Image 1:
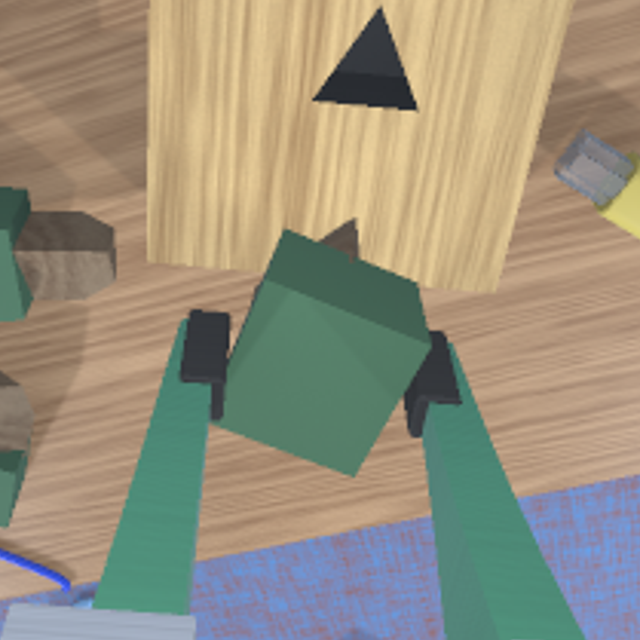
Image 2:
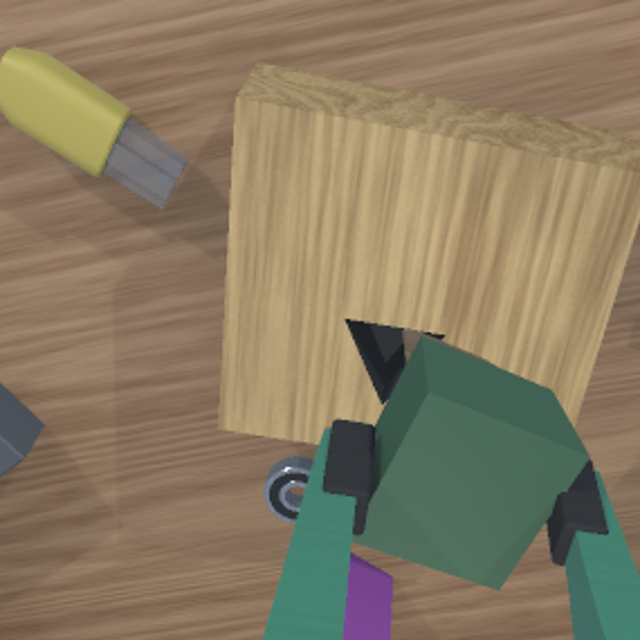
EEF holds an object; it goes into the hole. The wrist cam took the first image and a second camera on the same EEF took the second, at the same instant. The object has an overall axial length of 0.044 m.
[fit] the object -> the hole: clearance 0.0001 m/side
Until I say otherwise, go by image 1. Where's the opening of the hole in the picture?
[370, 73]
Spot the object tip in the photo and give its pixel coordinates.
[328, 257]
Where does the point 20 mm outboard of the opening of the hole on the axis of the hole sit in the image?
[376, 106]
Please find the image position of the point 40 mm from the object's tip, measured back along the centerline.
[314, 370]
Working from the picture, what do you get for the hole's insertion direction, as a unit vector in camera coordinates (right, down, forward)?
[0.02, -0.64, 0.77]
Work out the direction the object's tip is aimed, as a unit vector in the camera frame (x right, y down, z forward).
[0.11, -0.63, 0.77]
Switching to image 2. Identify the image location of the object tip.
[440, 362]
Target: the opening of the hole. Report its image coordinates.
[390, 354]
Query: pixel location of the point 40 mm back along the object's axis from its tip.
[463, 484]
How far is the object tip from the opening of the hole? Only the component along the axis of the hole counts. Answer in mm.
43.8 mm
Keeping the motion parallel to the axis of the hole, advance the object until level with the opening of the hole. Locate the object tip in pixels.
[439, 270]
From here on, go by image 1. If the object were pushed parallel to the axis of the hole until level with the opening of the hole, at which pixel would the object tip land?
[322, 168]
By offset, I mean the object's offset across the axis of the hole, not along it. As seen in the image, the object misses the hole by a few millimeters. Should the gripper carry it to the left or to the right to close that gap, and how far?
To the right, 12.7 mm
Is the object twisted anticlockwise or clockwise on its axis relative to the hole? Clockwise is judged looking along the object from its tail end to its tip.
clockwise
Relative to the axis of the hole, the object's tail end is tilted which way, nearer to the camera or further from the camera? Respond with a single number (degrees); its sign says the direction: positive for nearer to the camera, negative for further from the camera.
1
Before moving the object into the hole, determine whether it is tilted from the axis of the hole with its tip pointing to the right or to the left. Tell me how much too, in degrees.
right, 5 deg
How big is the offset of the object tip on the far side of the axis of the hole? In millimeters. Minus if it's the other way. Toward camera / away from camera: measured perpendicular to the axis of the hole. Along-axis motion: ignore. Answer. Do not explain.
18.6
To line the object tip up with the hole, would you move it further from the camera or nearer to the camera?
nearer
